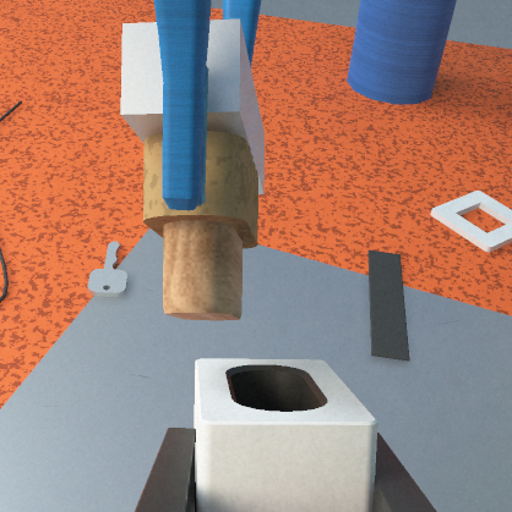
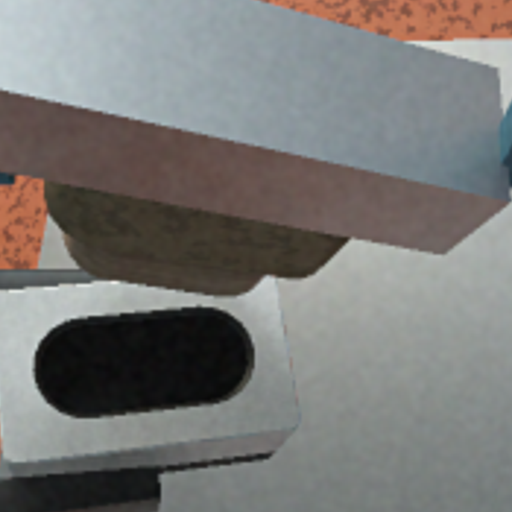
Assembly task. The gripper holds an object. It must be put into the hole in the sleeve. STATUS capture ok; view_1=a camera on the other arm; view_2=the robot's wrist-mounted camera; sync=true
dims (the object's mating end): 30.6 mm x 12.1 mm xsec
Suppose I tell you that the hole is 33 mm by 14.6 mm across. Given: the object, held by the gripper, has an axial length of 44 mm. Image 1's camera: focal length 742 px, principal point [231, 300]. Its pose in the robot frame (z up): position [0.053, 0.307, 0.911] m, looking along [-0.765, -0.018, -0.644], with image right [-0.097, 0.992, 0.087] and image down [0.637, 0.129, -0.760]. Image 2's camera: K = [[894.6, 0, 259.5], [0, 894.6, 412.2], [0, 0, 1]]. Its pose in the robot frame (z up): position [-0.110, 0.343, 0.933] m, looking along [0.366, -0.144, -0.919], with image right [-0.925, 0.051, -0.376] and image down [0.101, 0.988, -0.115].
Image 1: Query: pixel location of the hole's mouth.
[273, 385]
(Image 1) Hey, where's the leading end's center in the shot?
[204, 317]
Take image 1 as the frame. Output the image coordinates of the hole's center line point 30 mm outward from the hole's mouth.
[278, 222]
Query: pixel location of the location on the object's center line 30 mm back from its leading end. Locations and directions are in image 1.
[206, 158]
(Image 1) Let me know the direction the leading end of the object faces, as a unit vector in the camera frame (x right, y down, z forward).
[-0.01, 1.00, -0.07]
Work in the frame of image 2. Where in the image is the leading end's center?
[164, 253]
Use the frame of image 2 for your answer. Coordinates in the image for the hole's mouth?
[146, 361]
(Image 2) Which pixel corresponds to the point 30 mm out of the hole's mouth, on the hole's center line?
[159, 288]
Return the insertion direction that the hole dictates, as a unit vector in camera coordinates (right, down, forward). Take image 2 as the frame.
[-0.17, 0.25, 0.95]
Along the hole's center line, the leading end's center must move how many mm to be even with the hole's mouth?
12 mm
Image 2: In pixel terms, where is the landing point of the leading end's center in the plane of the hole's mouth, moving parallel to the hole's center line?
[159, 284]
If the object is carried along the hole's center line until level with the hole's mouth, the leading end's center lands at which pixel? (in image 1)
[203, 379]
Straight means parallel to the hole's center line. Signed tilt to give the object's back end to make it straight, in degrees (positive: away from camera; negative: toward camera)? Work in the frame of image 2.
-4°
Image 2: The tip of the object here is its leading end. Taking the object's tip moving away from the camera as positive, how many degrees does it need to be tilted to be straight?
4°
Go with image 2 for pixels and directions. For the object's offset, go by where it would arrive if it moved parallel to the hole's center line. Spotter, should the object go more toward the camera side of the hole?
Yes
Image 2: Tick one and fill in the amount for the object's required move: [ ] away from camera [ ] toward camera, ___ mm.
Toward camera, 13 mm
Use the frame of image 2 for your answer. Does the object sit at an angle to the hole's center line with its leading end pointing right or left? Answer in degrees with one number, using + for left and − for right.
11
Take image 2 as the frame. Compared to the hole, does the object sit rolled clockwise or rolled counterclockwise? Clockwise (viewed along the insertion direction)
clockwise
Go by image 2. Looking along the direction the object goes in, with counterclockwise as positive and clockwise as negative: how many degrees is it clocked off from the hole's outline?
-10°
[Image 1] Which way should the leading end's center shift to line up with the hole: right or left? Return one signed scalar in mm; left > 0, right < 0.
-13
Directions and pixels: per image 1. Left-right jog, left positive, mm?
-13 mm
